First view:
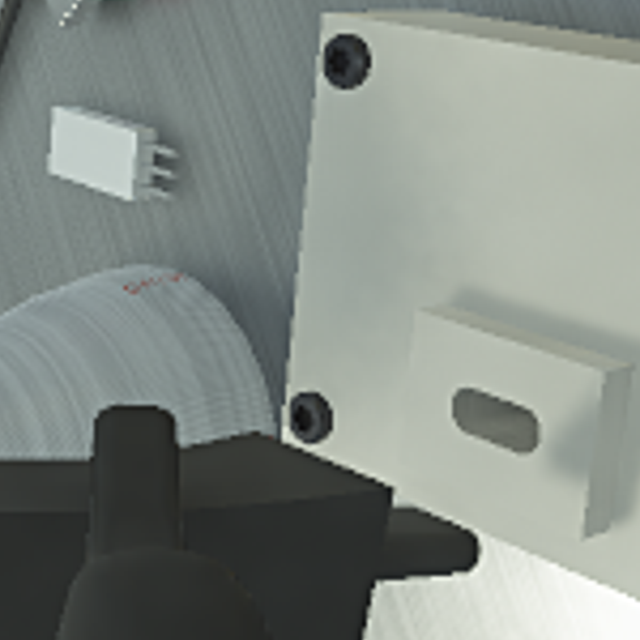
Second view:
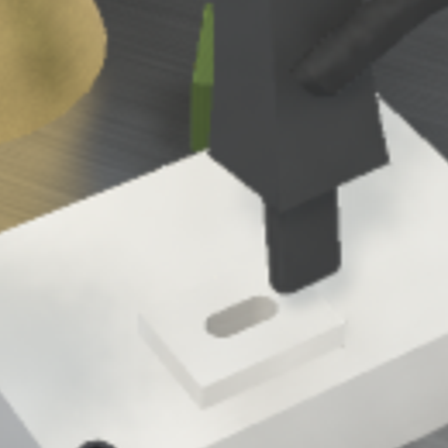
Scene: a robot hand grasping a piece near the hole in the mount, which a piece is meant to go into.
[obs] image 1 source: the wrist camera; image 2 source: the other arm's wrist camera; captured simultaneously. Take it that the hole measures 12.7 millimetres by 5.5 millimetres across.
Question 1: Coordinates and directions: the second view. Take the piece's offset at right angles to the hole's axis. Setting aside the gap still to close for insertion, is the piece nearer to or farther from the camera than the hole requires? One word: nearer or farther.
nearer
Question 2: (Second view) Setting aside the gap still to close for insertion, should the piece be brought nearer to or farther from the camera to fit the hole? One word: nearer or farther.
farther
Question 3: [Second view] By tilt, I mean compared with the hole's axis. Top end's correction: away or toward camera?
toward
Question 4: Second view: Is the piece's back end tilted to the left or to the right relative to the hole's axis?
Left
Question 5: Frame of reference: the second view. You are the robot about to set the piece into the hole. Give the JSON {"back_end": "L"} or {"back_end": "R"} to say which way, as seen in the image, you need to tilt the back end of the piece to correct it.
{"back_end": "R"}
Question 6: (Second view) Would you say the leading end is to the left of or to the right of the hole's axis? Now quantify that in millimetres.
9.5 mm right
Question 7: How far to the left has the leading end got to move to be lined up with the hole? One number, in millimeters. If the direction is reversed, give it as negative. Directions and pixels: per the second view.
9.5
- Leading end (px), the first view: (438, 538)
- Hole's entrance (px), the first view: (494, 420)
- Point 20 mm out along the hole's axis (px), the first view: (374, 450)
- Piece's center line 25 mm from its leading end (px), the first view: (275, 550)
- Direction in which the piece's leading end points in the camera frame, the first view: [0.75, 0.08, 0.65]
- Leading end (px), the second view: (305, 276)
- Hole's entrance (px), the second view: (241, 316)
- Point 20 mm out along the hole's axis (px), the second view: (244, 222)
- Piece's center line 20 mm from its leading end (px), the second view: (298, 164)
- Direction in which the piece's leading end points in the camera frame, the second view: [0.09, 0.77, 0.63]
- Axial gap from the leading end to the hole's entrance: 14.1 mm
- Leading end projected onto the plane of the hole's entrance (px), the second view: (301, 341)
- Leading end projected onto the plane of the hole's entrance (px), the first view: (520, 513)
